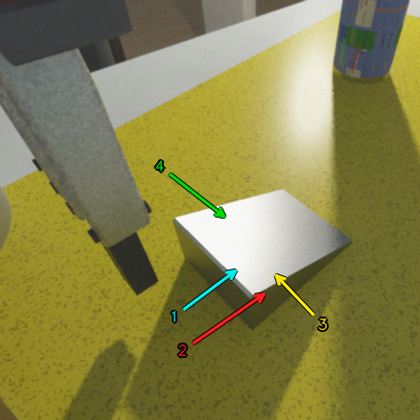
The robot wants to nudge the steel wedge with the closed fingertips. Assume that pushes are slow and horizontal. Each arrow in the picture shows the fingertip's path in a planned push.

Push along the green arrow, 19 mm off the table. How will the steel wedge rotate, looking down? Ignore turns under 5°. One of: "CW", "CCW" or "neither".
neither
